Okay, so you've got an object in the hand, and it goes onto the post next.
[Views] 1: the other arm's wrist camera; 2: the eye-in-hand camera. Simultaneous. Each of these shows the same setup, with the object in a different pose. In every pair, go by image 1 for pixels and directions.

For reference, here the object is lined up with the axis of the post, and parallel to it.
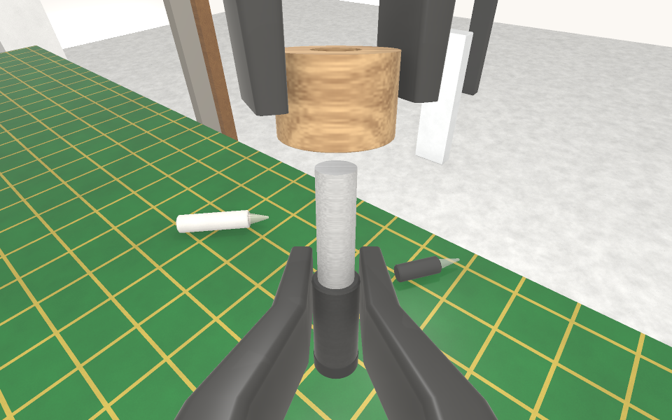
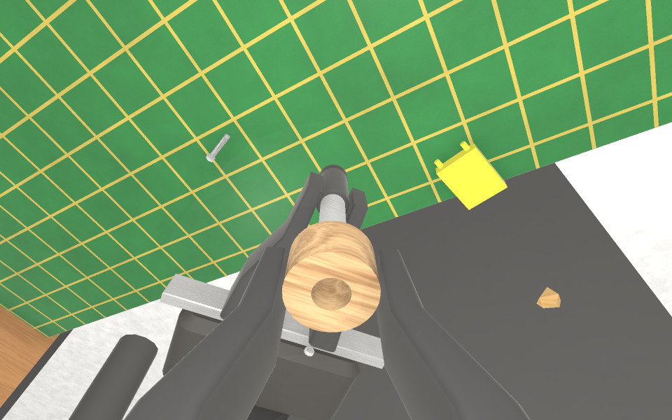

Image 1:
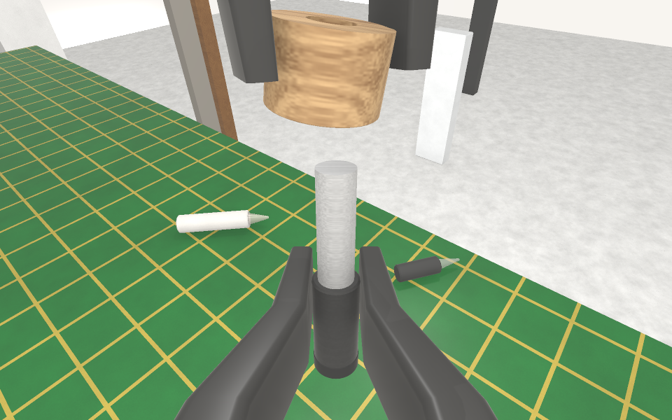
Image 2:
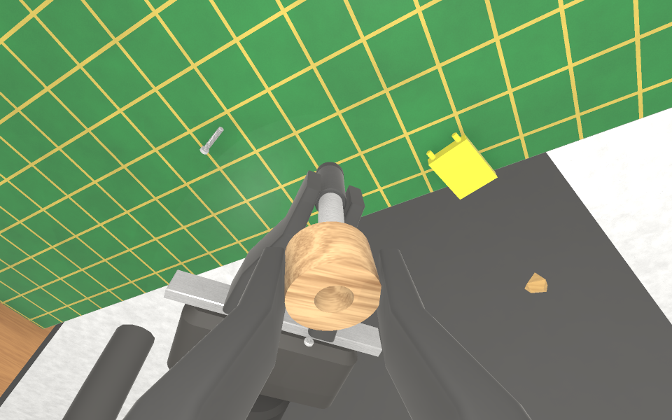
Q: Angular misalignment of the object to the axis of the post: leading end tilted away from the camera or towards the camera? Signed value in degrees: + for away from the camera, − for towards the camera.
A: 6
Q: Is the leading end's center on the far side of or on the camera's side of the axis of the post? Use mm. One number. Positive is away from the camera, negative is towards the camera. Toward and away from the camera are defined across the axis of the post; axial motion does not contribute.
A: 4

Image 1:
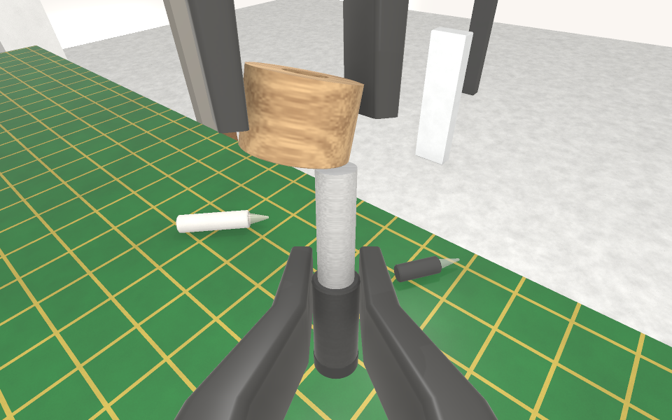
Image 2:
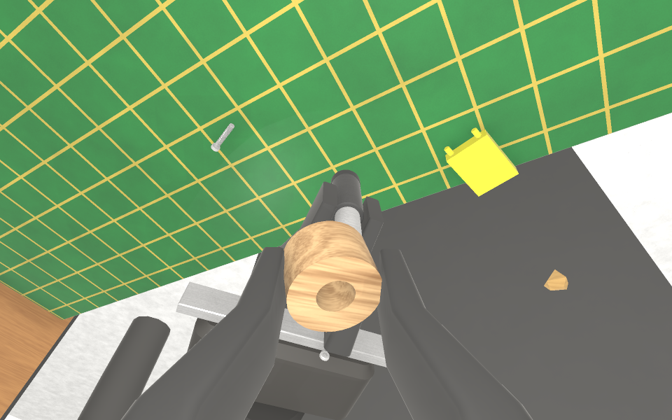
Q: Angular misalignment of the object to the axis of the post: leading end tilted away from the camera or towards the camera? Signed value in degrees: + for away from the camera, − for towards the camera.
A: -3
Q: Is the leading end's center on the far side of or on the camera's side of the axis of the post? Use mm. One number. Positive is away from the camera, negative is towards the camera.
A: 4

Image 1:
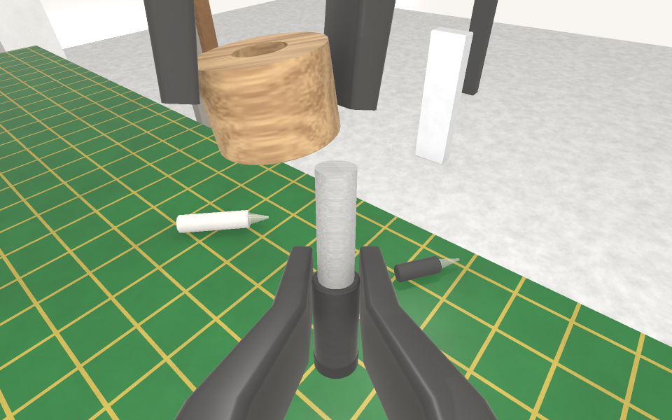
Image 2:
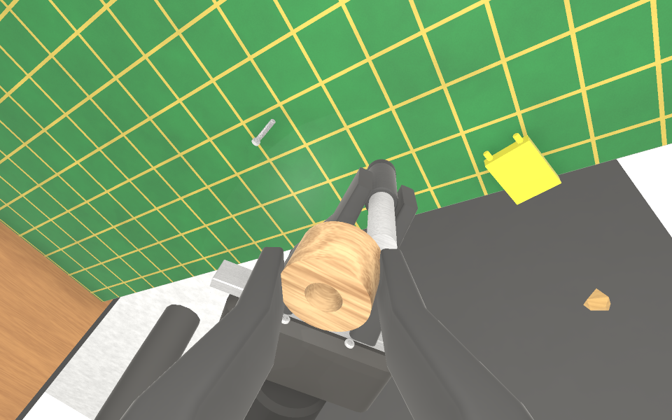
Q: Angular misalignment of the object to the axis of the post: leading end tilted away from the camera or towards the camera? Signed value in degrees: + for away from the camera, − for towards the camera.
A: 8
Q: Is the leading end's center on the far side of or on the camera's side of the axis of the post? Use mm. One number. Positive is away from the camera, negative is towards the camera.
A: -2

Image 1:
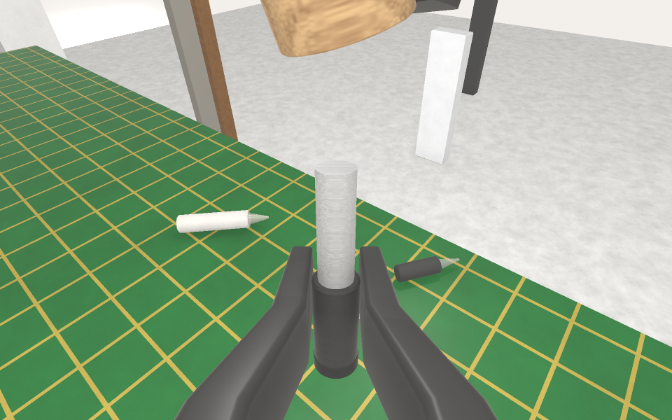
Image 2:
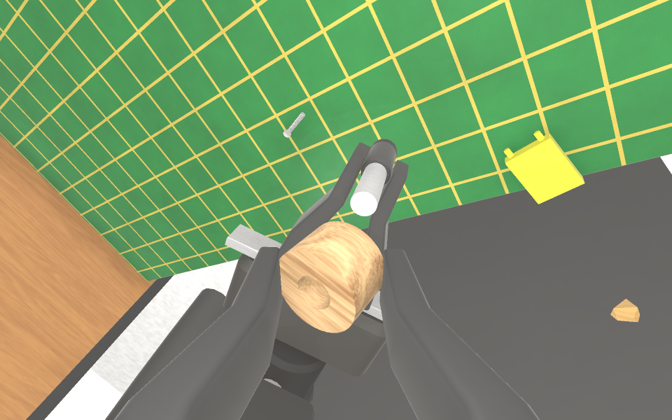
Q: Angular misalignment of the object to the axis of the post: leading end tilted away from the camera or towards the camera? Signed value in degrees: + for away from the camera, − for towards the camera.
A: 10
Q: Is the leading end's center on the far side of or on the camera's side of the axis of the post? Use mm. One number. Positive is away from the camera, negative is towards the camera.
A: -5
